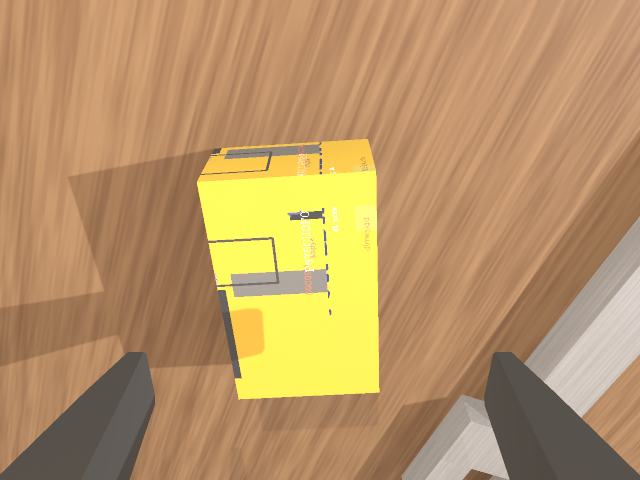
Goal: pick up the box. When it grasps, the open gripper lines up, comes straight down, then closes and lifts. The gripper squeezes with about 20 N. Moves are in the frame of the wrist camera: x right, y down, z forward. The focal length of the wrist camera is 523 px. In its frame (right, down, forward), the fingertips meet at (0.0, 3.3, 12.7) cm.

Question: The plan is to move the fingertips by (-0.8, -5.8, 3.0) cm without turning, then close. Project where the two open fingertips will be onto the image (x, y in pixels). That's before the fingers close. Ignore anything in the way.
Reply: (156, 157) and (430, 157)

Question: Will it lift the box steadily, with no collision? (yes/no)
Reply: yes

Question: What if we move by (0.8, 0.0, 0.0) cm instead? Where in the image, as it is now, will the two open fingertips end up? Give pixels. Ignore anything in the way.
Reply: (182, 375) and (520, 375)

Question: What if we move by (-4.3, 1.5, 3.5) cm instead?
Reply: (48, 396) and (313, 396)
